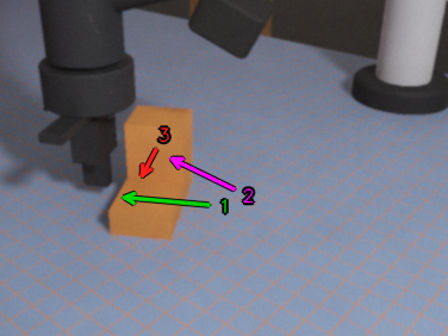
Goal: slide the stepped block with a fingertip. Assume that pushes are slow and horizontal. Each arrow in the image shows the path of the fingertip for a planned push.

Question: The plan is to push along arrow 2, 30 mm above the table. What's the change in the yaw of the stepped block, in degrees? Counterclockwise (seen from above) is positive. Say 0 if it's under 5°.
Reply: 19
